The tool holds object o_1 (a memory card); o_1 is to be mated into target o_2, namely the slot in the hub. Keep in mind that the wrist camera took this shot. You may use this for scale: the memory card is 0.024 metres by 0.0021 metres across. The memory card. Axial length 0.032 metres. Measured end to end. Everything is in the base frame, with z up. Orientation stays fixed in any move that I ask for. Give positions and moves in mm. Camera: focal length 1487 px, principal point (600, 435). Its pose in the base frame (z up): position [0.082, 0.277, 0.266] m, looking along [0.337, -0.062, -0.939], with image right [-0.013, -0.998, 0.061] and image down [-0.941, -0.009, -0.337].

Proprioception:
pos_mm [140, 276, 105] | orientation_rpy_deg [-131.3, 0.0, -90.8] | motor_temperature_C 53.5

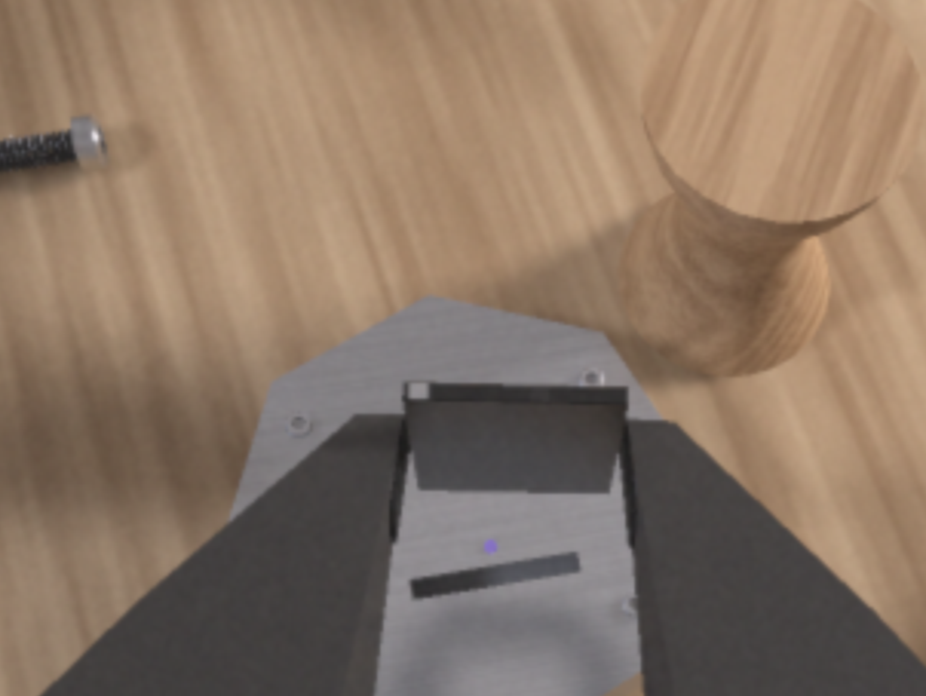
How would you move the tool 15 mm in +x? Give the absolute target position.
[155, 276, 105]

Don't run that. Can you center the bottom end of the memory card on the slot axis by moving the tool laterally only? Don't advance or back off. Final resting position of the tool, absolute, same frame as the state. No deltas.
[137, 279, 105]
